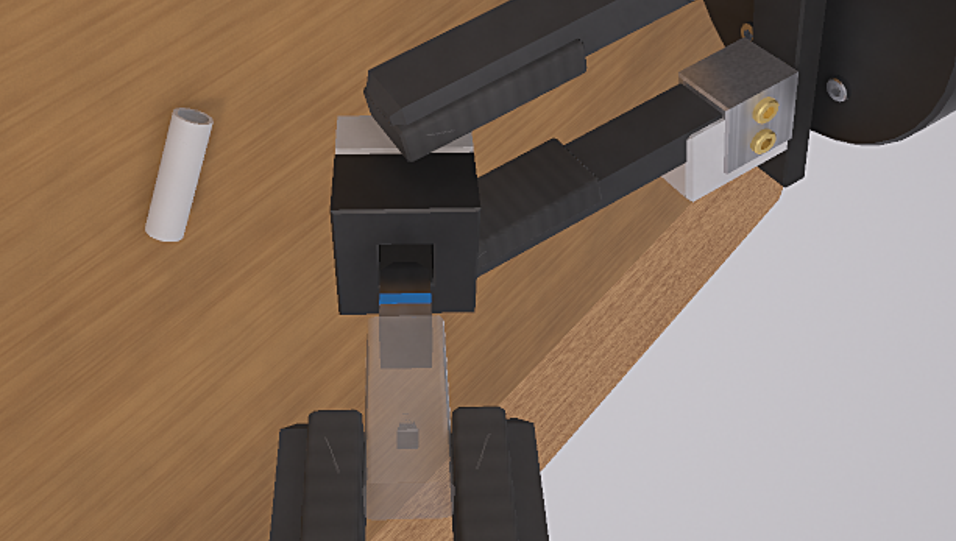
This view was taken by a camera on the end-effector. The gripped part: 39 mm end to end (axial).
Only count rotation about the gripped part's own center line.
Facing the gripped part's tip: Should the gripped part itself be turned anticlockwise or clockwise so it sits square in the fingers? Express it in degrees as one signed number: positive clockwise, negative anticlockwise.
0.0
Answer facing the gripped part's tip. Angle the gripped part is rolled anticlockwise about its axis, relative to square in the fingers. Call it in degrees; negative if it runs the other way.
0.0
